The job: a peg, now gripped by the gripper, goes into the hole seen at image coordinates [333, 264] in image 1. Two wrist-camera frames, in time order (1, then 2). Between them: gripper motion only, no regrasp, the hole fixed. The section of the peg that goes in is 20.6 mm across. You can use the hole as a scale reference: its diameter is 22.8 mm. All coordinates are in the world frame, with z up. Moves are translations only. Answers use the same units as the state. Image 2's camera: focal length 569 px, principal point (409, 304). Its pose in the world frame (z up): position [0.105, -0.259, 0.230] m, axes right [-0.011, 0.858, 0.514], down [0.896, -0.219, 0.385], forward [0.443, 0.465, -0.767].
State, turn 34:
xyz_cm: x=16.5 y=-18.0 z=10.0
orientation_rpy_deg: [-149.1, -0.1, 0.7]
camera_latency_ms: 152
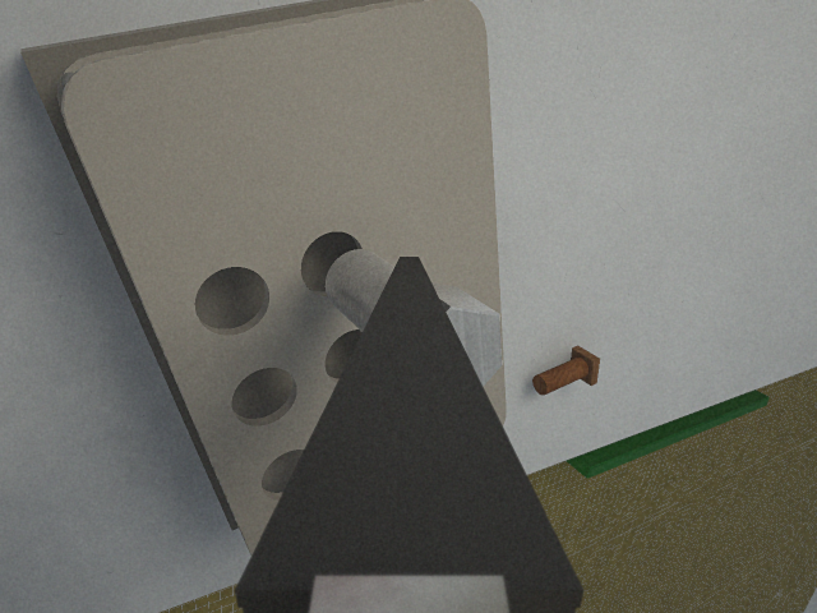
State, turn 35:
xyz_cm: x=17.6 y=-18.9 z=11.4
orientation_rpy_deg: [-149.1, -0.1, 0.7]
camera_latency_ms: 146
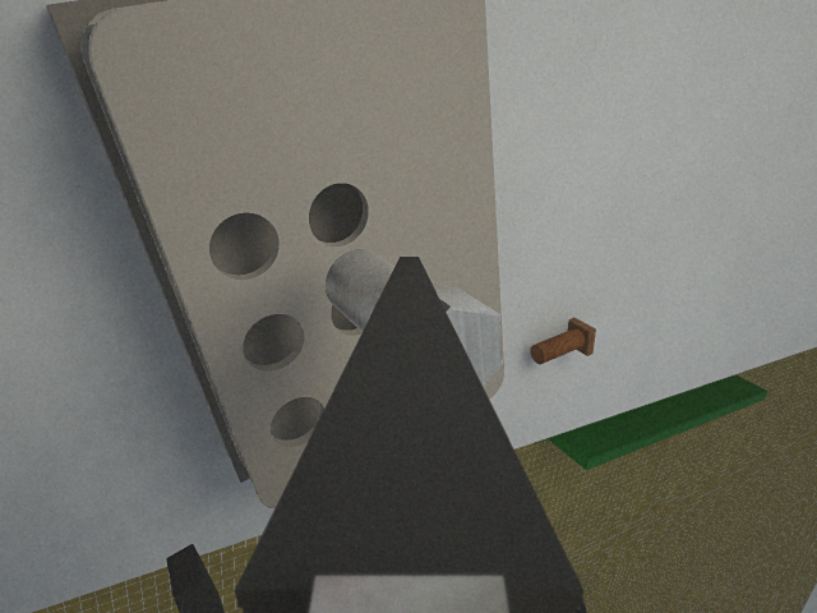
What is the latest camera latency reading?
146 ms
